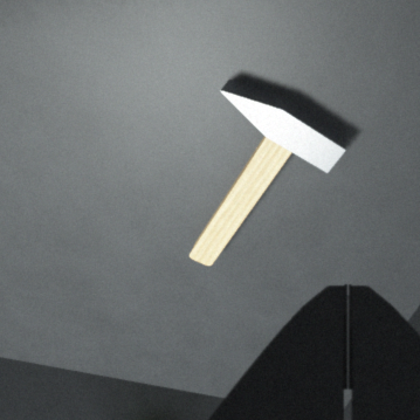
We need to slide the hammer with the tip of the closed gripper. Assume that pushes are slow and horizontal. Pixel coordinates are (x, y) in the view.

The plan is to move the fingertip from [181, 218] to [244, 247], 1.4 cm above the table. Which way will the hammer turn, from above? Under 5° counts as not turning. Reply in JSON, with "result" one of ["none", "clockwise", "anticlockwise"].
{"result": "anticlockwise"}
